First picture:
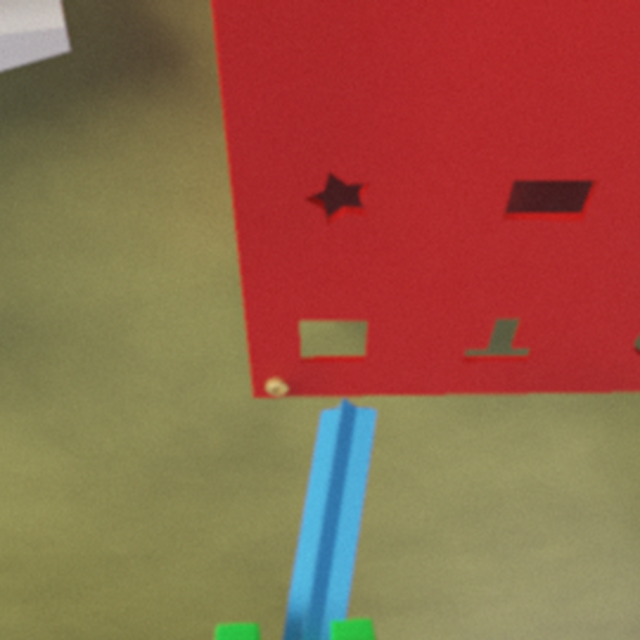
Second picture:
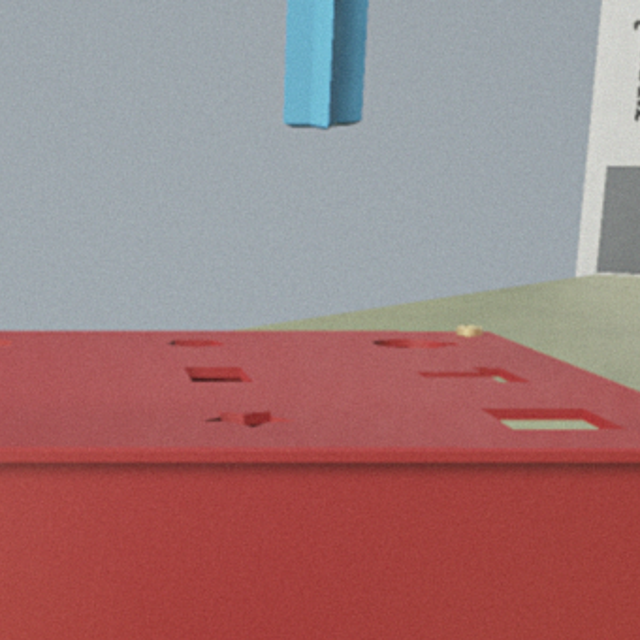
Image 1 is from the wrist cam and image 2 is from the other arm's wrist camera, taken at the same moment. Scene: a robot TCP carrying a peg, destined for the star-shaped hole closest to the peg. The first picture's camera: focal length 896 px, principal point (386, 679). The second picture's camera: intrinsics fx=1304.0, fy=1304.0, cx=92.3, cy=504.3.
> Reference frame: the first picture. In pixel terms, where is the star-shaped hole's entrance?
(340, 199)
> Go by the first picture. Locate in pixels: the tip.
(352, 413)
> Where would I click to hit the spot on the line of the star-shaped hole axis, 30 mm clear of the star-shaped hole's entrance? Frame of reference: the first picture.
(350, 359)
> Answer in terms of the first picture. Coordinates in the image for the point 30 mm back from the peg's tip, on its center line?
(324, 581)
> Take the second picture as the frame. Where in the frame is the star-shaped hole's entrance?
(247, 418)
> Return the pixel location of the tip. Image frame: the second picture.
(320, 124)
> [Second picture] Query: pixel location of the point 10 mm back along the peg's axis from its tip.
(324, 34)
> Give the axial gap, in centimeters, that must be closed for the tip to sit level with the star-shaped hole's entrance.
3.50 cm
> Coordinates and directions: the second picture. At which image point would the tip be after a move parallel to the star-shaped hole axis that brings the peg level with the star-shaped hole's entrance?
(306, 418)
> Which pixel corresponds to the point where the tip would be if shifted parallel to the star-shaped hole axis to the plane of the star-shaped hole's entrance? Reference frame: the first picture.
(339, 232)
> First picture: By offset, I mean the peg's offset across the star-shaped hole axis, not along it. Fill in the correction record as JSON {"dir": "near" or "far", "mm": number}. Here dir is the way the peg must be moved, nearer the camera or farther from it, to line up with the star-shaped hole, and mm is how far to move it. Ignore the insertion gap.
{"dir": "near", "mm": 7.4}
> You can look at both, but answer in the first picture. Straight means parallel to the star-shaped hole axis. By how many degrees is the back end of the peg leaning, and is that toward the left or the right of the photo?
11°, toward the left.
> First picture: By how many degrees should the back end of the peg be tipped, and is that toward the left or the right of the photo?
11°, toward the right.
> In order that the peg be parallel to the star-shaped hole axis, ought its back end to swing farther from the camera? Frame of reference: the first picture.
Yes
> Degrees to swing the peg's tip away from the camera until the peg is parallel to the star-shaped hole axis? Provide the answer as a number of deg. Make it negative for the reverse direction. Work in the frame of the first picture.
-3
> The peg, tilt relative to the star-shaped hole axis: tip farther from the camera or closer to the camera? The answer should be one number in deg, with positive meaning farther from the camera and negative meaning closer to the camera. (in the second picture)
+12
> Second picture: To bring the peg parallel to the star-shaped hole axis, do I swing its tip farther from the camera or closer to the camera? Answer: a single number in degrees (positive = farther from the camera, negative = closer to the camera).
-12
